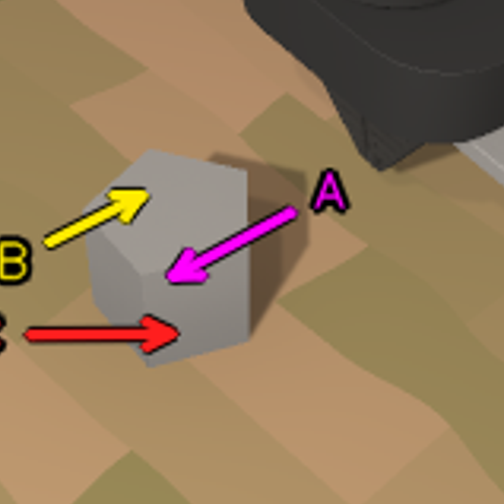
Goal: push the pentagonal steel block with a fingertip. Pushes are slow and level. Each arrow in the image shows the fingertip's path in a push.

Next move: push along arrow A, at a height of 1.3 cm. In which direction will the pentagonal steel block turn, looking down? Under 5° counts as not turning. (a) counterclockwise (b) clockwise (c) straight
c
